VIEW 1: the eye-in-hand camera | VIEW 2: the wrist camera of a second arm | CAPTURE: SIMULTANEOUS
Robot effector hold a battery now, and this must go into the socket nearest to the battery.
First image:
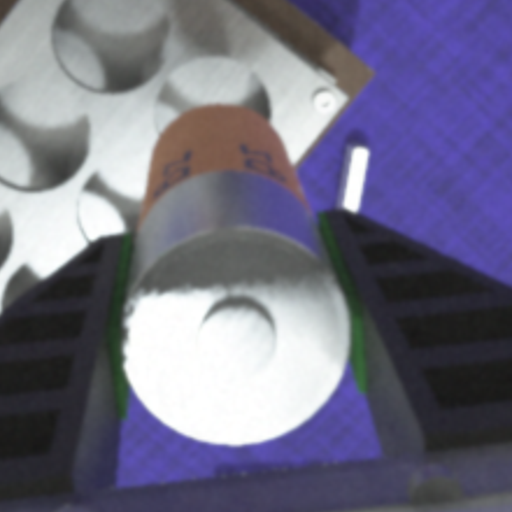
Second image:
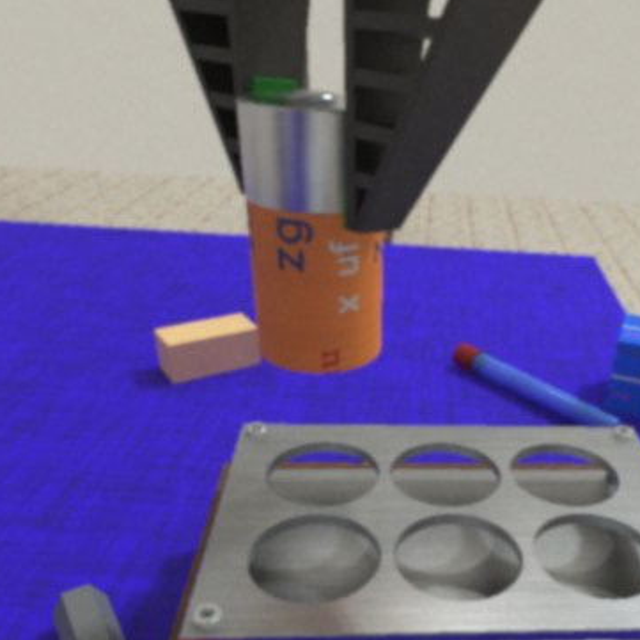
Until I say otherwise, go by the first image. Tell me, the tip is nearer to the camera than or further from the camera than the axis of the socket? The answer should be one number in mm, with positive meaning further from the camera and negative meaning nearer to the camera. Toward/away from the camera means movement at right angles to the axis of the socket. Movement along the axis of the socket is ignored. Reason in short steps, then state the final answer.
The first image: tip at (219, 171), socket at (213, 114)
The second image: tip at (320, 347), socket at (323, 472)
Let g be the gap along the axis, d the offset away from the first image's camera, and s the offset to the right in the first image
s ≈ 0.0 mm
In the first image it looks 13.1 mm out along the axis: 0.3 g + 0.95 d = 13.1
In the second image it looks 34.2 mm out along the axis: 0.82 g + 0.37 d + 0.44 s = 34.2
Solving: g = 41.4 mm, d = 0.7 mm
Final answer: +0.7
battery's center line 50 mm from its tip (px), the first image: (231, 294)
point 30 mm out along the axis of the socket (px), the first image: (217, 151)
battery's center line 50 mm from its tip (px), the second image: (313, 151)
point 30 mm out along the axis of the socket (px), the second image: (320, 385)
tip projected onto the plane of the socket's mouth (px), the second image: (324, 471)
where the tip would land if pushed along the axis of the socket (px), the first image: (213, 116)
